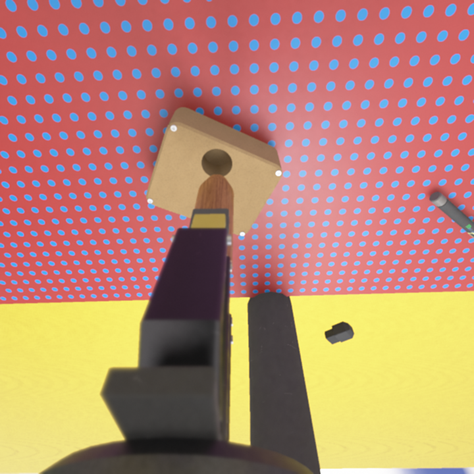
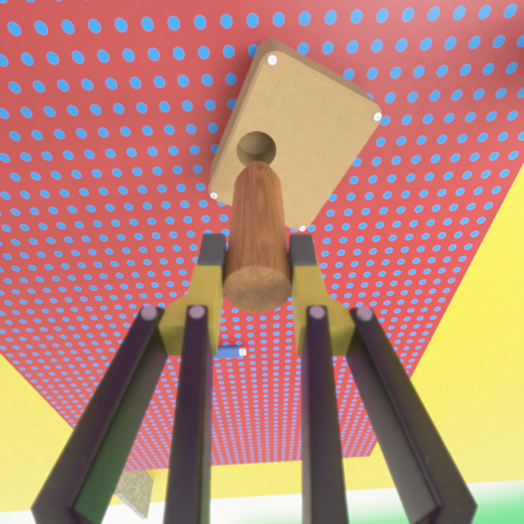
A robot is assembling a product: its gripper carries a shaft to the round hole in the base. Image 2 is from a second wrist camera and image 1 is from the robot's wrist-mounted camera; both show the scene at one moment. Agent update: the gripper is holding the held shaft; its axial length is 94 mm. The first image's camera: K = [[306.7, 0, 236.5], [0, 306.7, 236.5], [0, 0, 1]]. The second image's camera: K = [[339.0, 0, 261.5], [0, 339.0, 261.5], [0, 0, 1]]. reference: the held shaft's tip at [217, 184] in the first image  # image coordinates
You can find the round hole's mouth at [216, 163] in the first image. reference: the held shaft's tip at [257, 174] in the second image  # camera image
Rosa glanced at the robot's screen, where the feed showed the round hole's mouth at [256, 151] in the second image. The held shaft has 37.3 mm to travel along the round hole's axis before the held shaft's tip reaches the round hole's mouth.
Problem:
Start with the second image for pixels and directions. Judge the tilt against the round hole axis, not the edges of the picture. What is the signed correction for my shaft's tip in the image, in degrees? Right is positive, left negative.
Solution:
-2.3°
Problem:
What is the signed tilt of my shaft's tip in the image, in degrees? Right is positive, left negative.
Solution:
2.3°
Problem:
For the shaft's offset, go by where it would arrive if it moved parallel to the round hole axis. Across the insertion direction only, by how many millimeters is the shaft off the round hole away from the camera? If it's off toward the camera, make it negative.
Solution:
-2 mm
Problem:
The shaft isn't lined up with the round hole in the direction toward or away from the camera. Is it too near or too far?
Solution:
Too near
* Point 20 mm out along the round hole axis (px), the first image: [215, 174]
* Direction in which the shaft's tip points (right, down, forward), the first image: [0.00, -0.60, 0.80]
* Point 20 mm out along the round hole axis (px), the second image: [257, 164]
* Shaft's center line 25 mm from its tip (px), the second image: [257, 196]
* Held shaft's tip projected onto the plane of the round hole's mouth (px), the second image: [255, 148]
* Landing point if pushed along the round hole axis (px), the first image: [219, 163]
